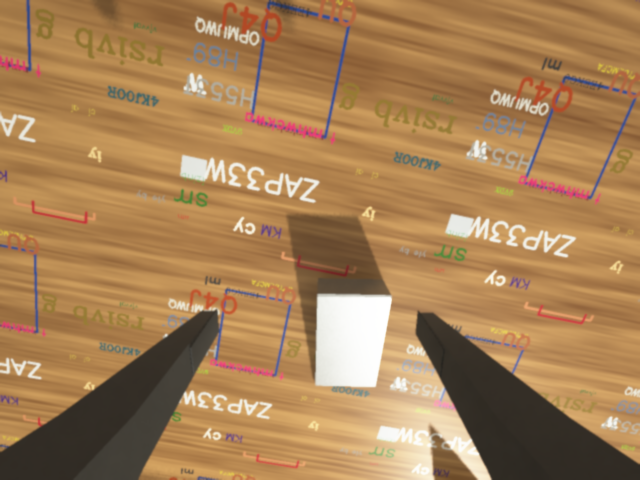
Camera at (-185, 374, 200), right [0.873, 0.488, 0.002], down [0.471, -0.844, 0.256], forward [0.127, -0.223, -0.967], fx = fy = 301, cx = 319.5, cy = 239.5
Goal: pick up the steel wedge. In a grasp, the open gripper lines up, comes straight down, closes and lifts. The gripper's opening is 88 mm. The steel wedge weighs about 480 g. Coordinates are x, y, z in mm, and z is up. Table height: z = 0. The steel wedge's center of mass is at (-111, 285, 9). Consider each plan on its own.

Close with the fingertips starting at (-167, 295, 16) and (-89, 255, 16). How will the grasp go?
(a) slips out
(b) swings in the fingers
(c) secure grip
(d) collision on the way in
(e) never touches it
a

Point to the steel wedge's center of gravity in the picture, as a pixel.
(349, 326)

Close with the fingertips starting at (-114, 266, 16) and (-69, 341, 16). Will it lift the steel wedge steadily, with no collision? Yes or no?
No

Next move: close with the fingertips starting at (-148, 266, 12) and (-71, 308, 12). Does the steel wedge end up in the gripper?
Yes.

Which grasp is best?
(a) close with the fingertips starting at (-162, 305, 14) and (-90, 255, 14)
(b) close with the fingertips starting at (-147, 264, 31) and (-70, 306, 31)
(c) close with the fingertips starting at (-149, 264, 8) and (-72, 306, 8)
(c)

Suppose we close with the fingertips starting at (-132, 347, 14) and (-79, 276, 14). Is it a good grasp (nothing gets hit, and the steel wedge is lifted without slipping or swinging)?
No.

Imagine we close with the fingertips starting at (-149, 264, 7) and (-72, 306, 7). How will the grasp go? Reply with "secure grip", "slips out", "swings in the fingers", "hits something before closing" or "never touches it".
secure grip

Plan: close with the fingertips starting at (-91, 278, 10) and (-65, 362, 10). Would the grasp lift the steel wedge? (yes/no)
no

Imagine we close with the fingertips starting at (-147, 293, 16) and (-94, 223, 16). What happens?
A finger hits the steel wedge on the way in.

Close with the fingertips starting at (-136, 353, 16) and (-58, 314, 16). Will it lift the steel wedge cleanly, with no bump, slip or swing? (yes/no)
no
